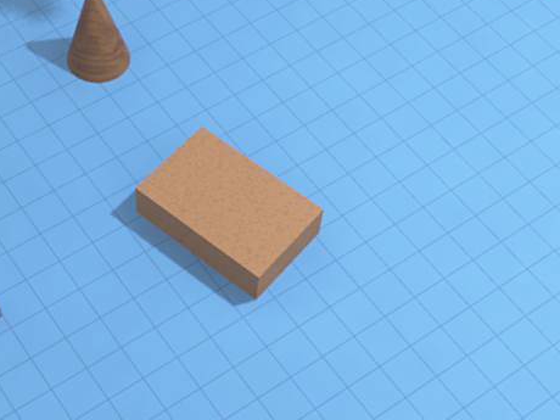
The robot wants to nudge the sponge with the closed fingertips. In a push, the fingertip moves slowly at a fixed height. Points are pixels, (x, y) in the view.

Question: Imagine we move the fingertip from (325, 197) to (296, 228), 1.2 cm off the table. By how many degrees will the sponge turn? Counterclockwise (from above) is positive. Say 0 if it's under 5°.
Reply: -18
